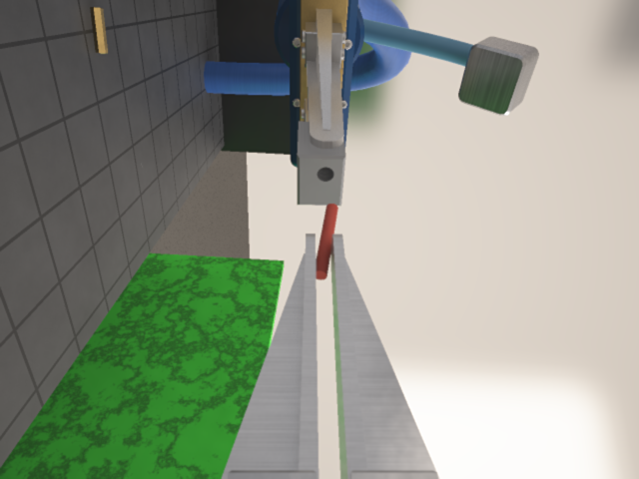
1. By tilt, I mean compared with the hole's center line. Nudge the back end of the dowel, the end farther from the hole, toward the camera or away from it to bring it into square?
Toward the camera
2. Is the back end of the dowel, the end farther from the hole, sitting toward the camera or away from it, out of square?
Away from it
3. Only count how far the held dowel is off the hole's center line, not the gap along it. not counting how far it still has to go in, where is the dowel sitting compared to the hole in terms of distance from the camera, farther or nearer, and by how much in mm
farther, 9.0 mm
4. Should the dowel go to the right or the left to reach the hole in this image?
The left
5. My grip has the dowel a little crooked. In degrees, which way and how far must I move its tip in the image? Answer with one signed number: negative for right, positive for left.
9°
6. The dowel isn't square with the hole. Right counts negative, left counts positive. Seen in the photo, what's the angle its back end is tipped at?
9°
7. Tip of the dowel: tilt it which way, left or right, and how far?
9° to the left
